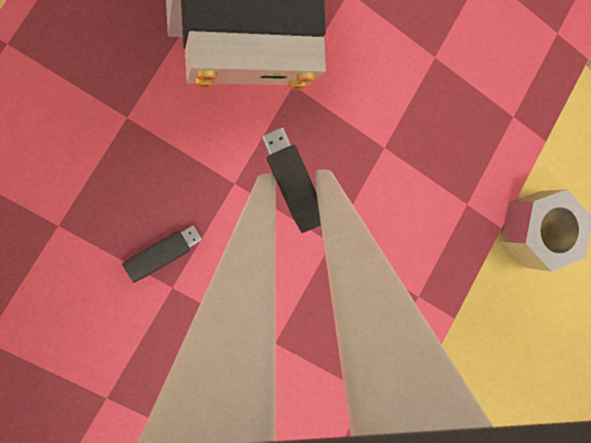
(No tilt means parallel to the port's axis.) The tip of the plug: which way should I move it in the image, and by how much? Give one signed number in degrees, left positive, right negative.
-21°
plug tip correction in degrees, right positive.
21
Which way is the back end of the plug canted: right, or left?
It's canted right.
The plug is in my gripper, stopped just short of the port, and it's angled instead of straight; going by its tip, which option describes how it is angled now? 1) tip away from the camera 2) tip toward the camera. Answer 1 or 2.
2
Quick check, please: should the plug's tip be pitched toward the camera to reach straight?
No
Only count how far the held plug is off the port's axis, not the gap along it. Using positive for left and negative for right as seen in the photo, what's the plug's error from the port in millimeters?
+1.4 mm
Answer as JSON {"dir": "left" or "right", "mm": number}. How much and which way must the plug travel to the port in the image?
{"dir": "right", "mm": 1.4}
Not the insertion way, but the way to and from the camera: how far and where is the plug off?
2.2 mm too close to the camera
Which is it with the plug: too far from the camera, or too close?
Too close to the camera, 2.2 mm.
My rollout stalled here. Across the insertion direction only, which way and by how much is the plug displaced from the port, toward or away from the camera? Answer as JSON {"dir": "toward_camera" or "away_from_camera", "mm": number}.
{"dir": "toward_camera", "mm": 2.2}
